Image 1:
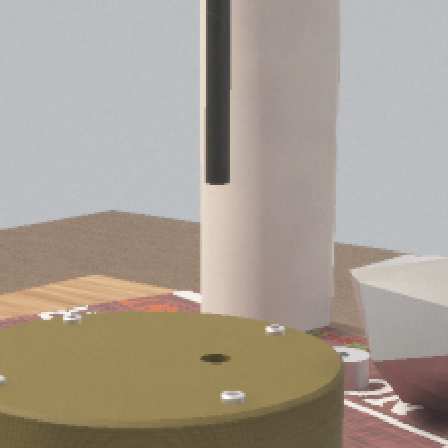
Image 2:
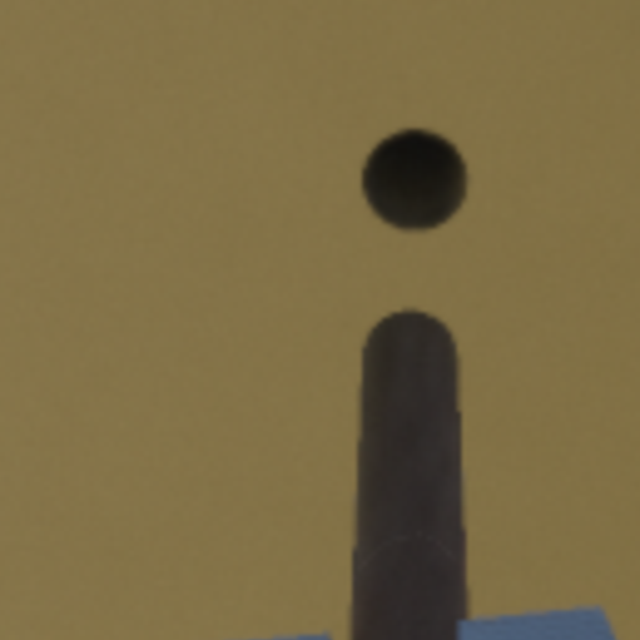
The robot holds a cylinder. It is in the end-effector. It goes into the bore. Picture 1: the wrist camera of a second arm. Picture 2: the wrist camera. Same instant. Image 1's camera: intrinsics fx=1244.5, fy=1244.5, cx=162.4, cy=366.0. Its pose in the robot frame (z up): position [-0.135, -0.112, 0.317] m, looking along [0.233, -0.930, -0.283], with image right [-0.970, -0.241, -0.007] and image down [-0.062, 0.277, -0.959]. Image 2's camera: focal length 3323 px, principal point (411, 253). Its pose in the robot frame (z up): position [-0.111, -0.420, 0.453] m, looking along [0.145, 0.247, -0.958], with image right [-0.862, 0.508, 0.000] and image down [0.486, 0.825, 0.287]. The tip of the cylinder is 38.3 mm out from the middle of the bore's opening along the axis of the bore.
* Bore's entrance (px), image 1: (215, 358)
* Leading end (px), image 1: (217, 183)
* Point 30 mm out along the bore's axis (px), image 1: (216, 223)
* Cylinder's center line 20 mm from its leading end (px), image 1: (217, 86)
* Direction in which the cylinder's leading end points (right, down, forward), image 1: [0.01, 0.96, 0.28]
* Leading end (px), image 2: (410, 356)
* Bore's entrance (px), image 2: (415, 180)
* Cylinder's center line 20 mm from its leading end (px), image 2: (409, 485)
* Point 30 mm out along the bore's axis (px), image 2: (415, 319)
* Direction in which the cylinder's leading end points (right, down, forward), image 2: [0.00, -0.29, 0.96]
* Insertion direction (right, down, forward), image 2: [0.00, -0.29, 0.96]
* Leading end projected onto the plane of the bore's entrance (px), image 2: (410, 172)
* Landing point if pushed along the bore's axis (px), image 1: (216, 357)
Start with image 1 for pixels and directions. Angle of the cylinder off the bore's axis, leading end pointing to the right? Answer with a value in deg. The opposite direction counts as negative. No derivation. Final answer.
0
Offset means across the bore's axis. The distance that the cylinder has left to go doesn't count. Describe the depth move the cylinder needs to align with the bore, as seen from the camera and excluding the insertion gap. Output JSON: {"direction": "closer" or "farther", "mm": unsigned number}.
{"direction": "closer", "mm": 1}
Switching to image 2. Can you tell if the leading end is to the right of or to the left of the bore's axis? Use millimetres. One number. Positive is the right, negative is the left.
0
